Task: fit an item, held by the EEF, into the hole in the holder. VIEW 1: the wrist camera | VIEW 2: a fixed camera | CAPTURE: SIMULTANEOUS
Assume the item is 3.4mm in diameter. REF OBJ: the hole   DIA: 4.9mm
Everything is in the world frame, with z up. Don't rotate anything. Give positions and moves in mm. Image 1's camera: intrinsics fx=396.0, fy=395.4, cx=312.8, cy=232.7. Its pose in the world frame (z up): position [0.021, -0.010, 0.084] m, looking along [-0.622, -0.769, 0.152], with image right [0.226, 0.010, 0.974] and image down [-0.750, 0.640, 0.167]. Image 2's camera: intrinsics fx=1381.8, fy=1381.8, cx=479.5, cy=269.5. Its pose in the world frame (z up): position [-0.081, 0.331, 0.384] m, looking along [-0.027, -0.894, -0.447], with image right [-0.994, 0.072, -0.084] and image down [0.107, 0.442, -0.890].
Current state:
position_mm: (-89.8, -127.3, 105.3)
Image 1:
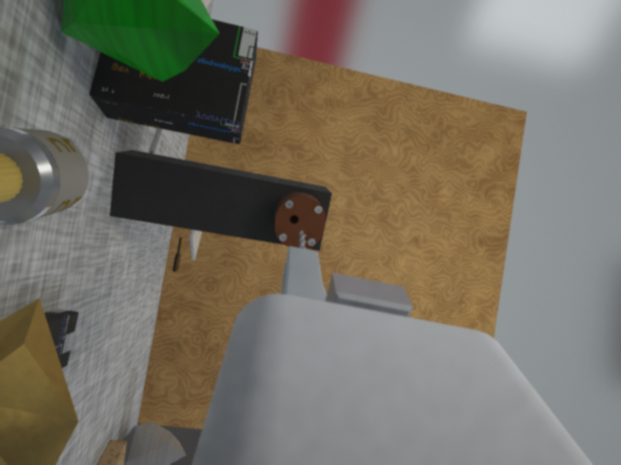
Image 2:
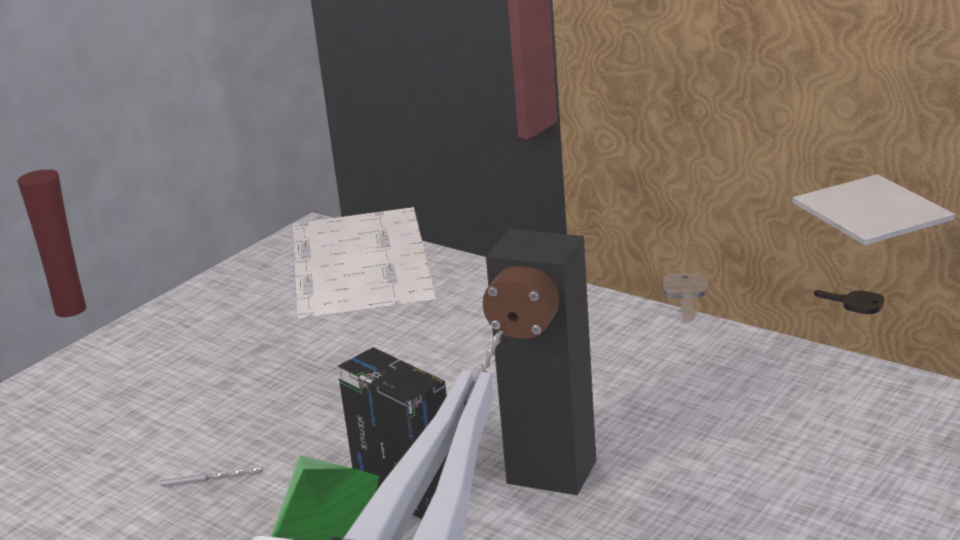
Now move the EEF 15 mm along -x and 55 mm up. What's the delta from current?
(-15.0, 0.0, 55.0)
